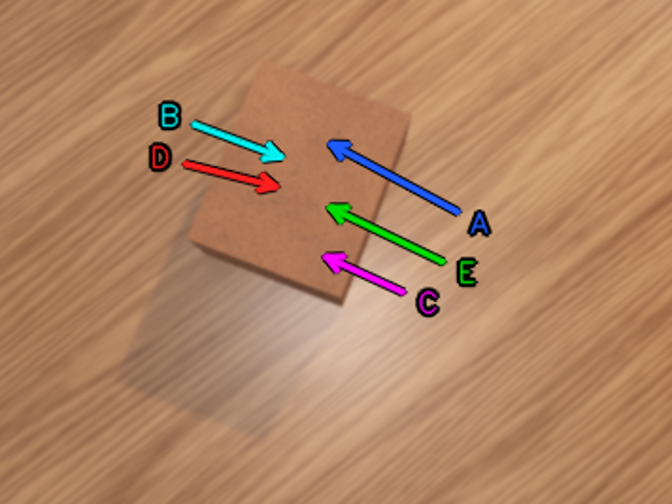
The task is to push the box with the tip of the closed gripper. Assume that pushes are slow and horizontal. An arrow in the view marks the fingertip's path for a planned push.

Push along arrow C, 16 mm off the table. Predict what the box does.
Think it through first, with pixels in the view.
The push goes from (402, 292) to (326, 257).
In the view, it goes mostly left.
The center of mass is at (303, 187). Projected to the push's height, it's at (305, 192).
The push's line passes below the center of mass.
Pushing left, below the center of mass, turns it clockwise.
Answer: It slides, and turns clockwise by about 25° (seen from above).
